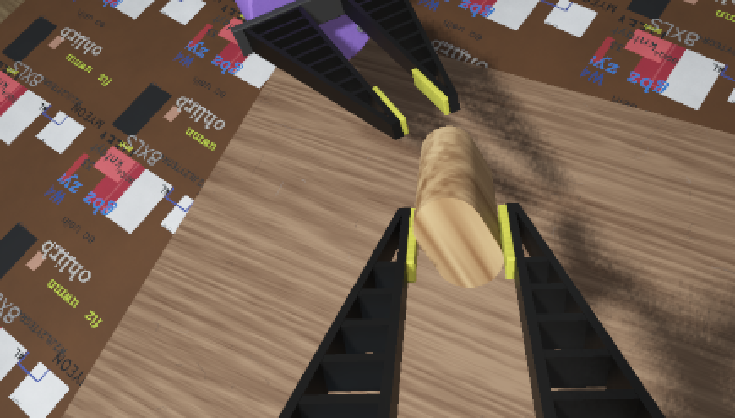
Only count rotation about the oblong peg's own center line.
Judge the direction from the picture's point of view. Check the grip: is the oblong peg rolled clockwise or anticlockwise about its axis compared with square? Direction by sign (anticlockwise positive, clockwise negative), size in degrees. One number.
28
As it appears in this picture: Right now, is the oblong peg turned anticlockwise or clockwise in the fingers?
anticlockwise
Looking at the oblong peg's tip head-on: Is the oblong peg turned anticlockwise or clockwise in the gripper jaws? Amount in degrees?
28° clockwise
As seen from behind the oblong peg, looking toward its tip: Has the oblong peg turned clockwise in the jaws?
no
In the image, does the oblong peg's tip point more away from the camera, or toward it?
away
